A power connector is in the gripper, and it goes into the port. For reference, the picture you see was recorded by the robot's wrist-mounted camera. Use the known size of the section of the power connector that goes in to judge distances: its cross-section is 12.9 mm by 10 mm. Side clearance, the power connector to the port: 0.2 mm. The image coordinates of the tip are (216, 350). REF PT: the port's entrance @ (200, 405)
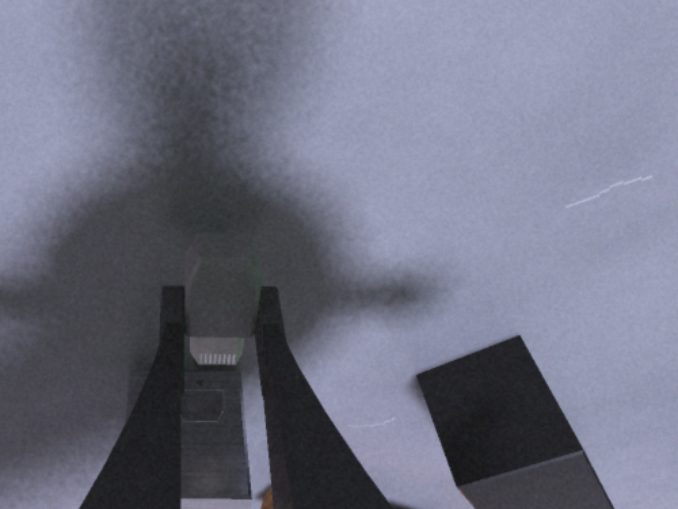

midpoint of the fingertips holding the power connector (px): (218, 297)
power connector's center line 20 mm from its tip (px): (220, 288)
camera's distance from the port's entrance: 17.3 cm
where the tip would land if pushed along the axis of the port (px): (211, 419)
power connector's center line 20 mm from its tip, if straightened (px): (219, 291)

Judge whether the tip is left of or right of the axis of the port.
right

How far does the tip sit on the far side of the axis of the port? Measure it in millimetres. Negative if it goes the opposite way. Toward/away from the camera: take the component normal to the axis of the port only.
-4

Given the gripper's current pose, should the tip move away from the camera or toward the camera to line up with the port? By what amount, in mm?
4 mm away

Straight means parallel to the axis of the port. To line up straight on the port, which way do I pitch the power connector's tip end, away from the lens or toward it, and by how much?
Away from the lens, 3°

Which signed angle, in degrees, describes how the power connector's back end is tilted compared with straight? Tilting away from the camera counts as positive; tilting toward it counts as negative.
+3°
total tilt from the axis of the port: 3 degrees
